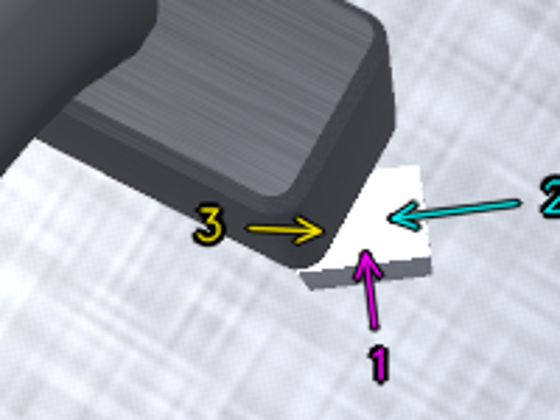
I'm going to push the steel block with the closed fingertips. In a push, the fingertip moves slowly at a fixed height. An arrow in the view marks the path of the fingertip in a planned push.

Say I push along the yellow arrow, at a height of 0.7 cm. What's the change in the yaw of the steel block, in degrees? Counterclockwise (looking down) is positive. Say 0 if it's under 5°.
0
